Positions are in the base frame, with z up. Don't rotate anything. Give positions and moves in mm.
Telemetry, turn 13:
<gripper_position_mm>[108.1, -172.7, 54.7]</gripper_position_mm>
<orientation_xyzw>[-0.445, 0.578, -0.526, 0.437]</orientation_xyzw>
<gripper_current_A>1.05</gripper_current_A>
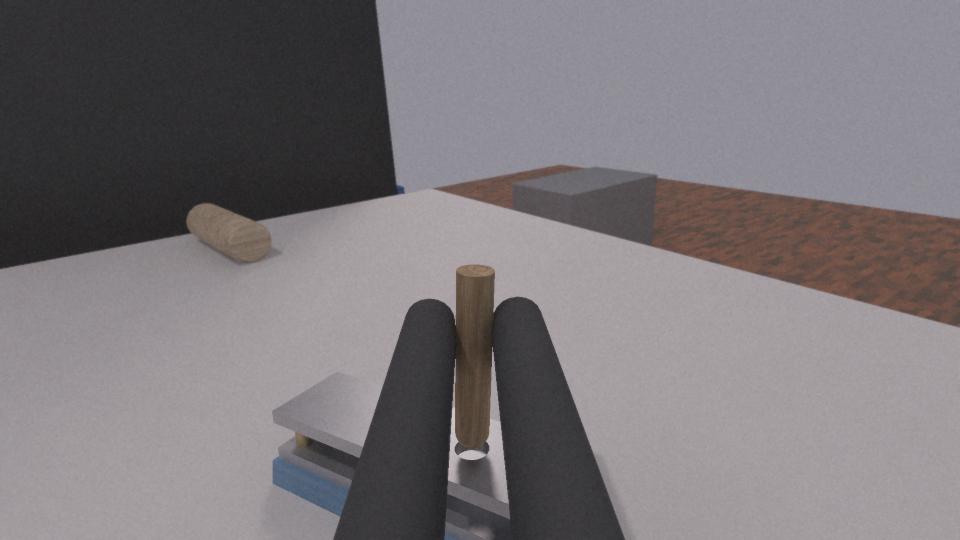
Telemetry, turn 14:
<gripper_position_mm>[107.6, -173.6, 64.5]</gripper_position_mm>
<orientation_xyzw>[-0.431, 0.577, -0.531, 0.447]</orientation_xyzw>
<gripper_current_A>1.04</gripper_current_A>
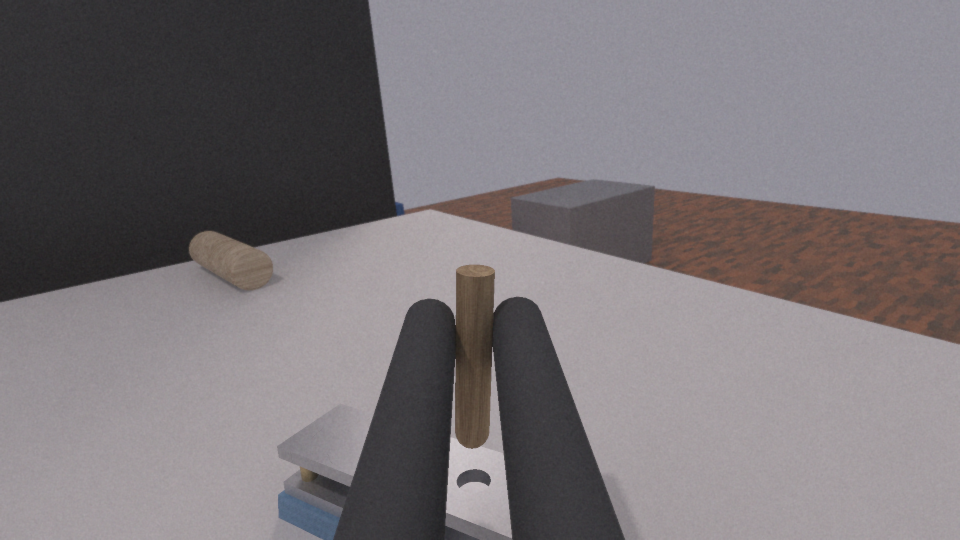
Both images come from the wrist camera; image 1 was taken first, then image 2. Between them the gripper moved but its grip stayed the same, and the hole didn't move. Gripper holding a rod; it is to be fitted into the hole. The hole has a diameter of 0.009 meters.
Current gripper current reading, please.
1.04 A
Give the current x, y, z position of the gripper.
[107.6, -173.6, 64.5]
